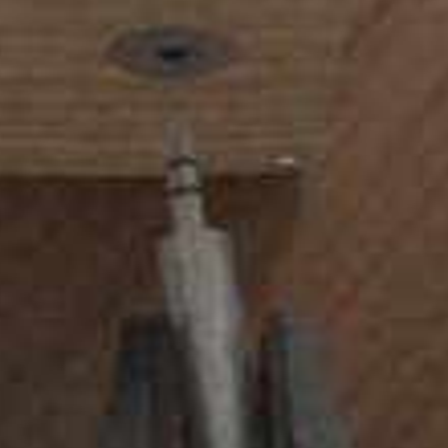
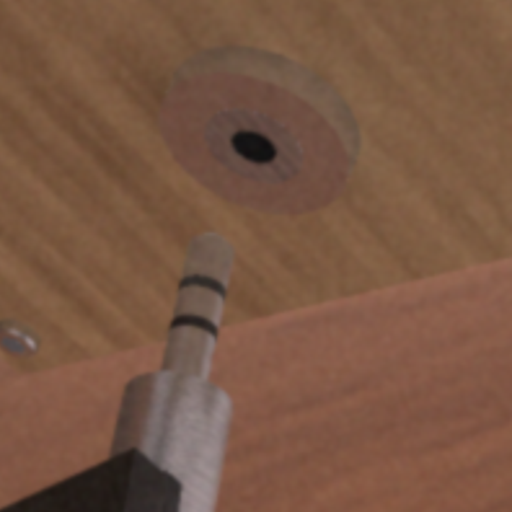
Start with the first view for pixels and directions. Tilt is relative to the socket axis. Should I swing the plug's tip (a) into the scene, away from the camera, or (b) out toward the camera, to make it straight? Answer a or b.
b

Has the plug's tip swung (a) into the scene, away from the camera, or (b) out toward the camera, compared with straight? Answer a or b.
a

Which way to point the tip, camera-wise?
Toward the camera.

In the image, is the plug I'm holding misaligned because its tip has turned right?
No

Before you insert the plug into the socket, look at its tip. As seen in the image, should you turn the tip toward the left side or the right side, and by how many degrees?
The right side, 7 degrees

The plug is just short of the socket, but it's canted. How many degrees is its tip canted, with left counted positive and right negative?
+7°
